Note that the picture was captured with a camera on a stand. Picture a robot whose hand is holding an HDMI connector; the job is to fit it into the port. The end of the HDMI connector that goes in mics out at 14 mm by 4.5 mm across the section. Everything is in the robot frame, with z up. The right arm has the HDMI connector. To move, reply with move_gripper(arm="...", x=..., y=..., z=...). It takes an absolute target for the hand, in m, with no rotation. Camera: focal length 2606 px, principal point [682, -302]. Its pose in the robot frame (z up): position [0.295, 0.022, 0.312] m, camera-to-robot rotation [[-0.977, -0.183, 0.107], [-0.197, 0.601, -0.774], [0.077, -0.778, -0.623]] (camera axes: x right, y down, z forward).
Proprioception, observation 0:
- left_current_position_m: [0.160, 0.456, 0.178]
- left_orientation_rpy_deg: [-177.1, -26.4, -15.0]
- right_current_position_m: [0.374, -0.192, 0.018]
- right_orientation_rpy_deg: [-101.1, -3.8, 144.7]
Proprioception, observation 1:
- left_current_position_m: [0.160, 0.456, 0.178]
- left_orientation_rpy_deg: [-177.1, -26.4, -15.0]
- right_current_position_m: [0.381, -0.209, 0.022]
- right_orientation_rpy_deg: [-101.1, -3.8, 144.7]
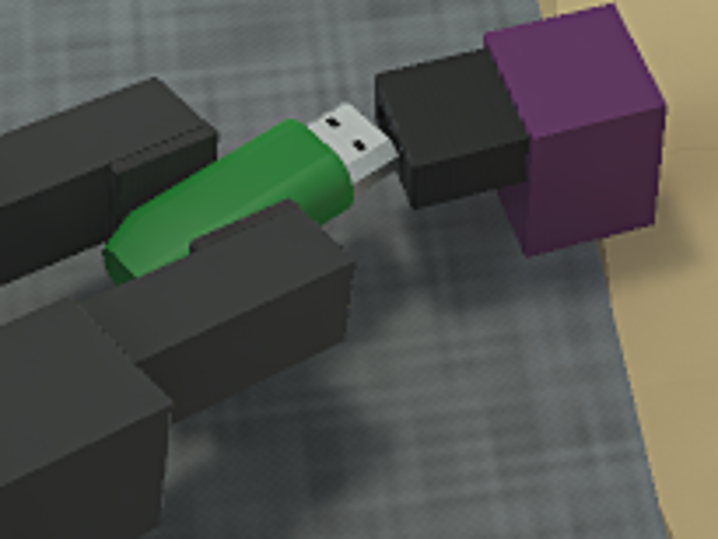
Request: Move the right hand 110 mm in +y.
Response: move_gripper(arm="right", x=0.381, y=-0.099, z=0.022)
